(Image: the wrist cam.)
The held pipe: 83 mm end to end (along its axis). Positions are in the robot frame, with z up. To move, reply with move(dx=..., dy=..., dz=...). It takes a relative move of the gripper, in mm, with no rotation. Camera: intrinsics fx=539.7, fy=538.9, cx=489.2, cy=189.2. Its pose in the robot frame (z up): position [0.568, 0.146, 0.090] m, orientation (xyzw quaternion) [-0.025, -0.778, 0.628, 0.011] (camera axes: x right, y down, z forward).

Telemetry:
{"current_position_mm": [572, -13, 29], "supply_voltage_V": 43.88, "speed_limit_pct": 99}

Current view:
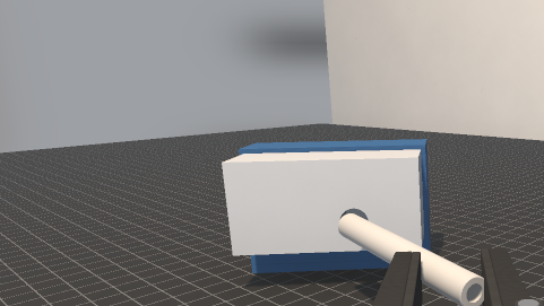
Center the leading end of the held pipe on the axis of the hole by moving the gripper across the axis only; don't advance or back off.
move(dx=0, dy=0, dz=-1)
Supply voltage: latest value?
43.88 V
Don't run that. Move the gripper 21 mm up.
move(dx=0, dy=0, dz=21)
